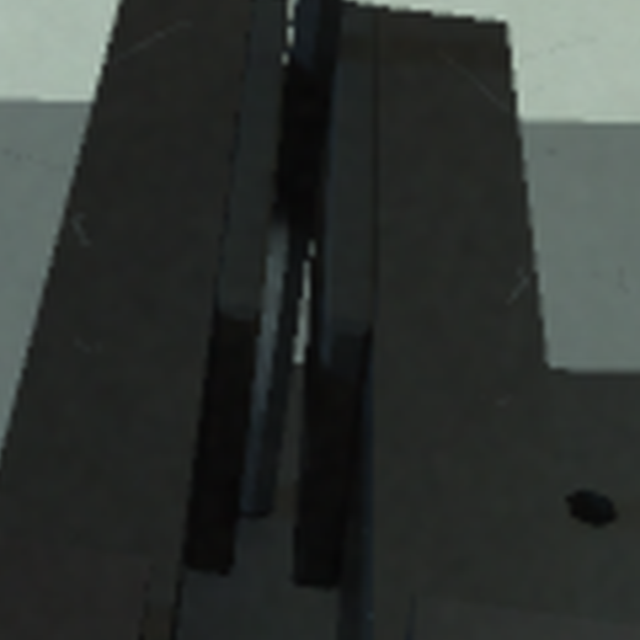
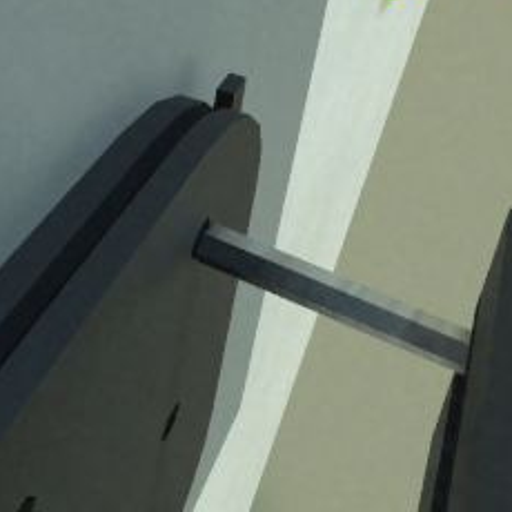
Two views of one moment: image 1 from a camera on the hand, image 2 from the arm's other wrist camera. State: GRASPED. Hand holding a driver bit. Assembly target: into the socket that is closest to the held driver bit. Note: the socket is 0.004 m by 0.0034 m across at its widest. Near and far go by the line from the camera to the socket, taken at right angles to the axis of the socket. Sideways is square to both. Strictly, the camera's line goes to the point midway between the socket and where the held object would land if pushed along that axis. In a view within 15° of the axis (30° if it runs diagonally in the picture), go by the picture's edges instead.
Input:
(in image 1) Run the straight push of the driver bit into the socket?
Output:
Not yet. Swing the driver bit's back end 11.0° to the far side, pivoting on its tip. Twist it 9.5° counterclockwise, as seen from its back end. Then slide it straight in.
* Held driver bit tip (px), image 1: (252, 497)
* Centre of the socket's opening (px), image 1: (250, 500)
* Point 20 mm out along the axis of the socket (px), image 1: (279, 259)
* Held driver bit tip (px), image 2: (205, 241)
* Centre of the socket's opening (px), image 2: (201, 238)
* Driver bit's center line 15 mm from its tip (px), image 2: (361, 308)
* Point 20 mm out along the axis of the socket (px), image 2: (423, 298)
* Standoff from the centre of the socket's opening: 0.4 mm
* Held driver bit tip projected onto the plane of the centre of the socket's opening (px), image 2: (200, 240)
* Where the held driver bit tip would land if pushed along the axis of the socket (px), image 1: (252, 502)
